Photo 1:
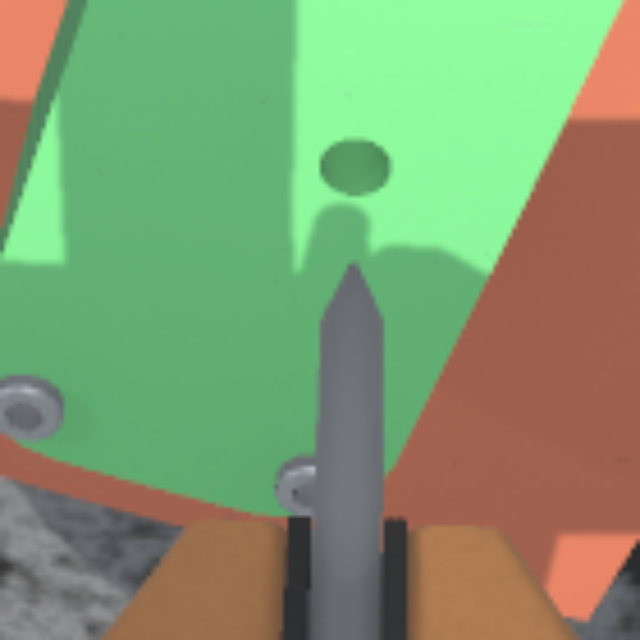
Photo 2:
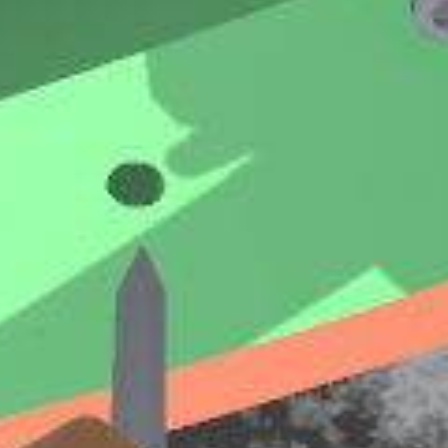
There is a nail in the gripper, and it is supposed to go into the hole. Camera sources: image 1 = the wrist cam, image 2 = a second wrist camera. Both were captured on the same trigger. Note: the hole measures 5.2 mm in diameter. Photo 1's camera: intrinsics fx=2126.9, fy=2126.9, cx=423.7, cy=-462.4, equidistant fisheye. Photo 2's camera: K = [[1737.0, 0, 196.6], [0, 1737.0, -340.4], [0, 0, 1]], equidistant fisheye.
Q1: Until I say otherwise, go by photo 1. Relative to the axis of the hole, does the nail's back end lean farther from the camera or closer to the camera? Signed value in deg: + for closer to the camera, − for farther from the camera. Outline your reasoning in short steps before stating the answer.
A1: If it were straight, the nail would be seen about 39° from end-on
It's seen about 39° from end-on
Its back end leans 39 - 39 = 0°
Answer: 0

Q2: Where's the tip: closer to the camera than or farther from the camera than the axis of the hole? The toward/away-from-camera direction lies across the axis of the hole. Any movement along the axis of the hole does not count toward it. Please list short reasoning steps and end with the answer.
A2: Photo 1: tip at (353, 265), hole at (355, 167)
Photo 2: tip at (142, 249), hole at (136, 185)
Let g be the gap along the axis, d the offset away from photo 1's camera, and s the offset to the right in photo 1
s ≈ 0.1 mm
In photo 1 it looks 6.8 mm out along the axis: 0.59 g + 0.81 d = 6.8
In photo 2 it looks 5.5 mm out along the axis: 0.6 g - 0.54 d - 0.59 s = 5.5
Solving: g = 10.2 mm, d = 1.0 mm
Answer: farther
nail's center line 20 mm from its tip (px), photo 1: (348, 467)
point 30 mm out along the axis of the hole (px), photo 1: (348, 454)
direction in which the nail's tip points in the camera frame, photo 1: [-0.01, -0.33, 0.94]
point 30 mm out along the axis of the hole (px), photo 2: (129, 420)
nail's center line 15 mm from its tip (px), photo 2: (139, 369)
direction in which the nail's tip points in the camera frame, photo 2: [-0.01, -0.33, 0.94]
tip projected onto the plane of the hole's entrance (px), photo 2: (144, 178)
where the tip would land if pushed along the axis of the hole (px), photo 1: (356, 178)

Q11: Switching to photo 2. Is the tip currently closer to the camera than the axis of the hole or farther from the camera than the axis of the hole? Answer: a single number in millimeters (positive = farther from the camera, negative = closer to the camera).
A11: -0.7

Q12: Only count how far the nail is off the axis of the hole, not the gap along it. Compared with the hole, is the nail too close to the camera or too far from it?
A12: Too close
